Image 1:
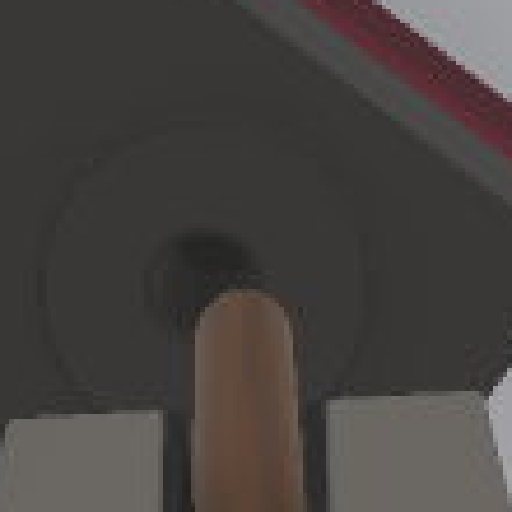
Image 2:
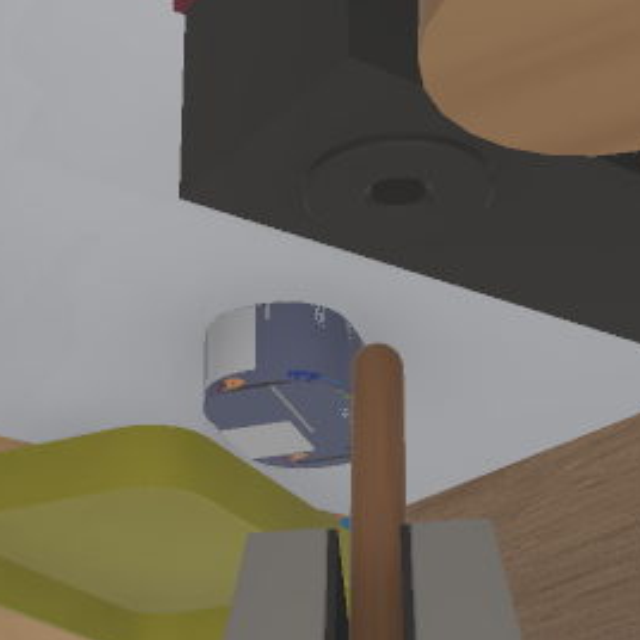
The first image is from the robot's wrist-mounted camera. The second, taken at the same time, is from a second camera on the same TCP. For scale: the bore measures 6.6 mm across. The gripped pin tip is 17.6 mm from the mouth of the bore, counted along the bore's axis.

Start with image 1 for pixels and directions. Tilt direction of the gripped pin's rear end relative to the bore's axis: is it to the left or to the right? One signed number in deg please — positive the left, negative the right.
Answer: -3
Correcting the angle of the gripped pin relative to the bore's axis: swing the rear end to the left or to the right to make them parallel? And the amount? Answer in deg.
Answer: 3 deg left
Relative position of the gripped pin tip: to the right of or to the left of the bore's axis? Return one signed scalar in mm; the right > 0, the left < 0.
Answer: 3
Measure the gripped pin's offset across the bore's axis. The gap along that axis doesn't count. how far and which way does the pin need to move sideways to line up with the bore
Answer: 3 mm left
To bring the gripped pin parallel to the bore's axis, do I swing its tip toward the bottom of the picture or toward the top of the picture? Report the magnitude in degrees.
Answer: 9 deg down
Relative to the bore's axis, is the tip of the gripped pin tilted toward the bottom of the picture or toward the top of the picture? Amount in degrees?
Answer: 9 deg up
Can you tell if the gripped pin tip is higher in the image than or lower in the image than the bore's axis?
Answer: Higher
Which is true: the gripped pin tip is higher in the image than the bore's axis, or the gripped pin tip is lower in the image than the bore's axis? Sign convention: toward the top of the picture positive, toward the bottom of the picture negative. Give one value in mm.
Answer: 2
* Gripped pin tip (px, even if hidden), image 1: (243, 321)
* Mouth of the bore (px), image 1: (204, 288)
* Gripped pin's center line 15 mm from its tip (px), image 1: (246, 427)
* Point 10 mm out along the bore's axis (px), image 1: (196, 321)
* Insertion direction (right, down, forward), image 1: [0.04, 0.01, 1.00]
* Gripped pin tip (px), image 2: (377, 347)
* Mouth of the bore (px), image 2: (398, 195)
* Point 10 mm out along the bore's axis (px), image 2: (403, 275)
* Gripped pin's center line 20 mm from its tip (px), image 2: (378, 521)
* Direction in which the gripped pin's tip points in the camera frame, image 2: [0.00, -0.76, 0.65]
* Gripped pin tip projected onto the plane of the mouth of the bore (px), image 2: (370, 203)
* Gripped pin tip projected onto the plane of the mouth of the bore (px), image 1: (253, 263)
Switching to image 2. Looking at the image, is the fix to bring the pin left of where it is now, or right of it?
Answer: The fix is to bring it right.
